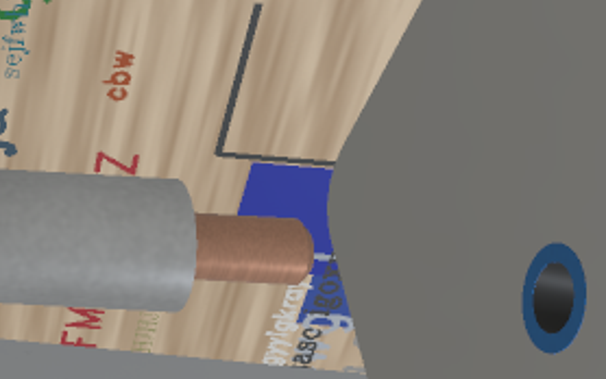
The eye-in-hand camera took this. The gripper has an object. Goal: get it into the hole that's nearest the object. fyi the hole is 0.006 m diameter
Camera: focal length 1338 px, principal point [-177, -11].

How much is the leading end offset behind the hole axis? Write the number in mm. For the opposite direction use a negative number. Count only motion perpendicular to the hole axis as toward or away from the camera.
0.0
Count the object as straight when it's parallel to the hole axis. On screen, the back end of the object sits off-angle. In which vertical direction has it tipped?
Down
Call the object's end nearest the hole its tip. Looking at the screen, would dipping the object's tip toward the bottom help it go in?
Yes
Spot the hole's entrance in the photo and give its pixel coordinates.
[553, 297]
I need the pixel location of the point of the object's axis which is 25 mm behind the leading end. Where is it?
[8, 235]
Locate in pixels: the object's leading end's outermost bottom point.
[304, 275]
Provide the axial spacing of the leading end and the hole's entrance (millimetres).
21.2 mm
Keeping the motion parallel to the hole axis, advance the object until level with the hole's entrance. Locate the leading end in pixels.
[553, 297]
